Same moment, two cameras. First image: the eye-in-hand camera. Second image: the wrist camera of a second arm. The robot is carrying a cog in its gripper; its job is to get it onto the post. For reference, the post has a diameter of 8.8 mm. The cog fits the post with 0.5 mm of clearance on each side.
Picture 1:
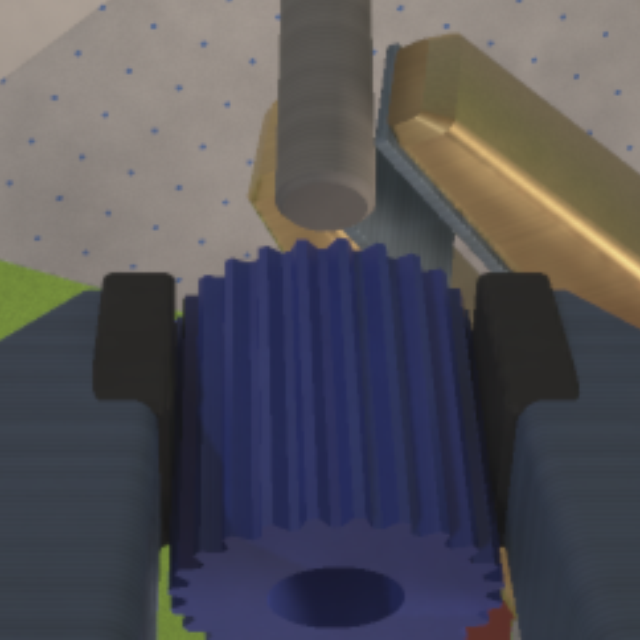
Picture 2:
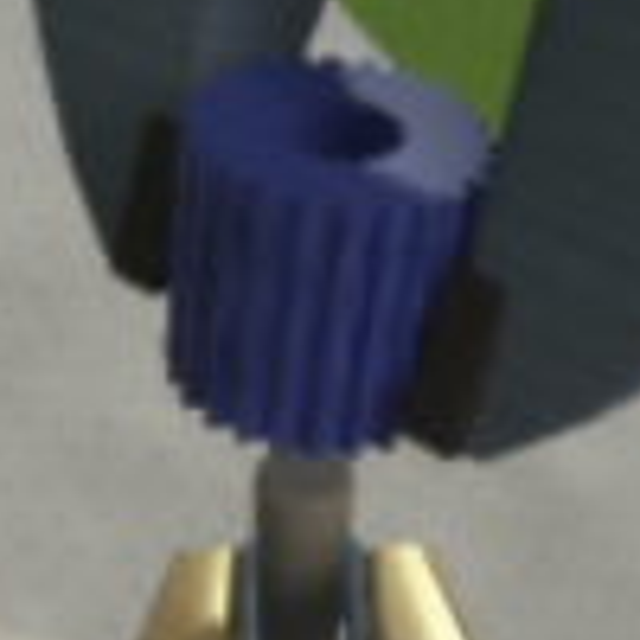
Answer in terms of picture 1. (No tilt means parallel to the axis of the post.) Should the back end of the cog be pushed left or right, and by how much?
Left, 3°

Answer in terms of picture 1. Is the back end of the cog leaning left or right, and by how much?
Right, 3°

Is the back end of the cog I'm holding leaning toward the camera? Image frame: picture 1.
Yes.

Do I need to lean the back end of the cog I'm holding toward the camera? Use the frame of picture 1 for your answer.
No.

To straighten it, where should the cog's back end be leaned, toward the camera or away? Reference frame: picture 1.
It should be leaned away from the camera.
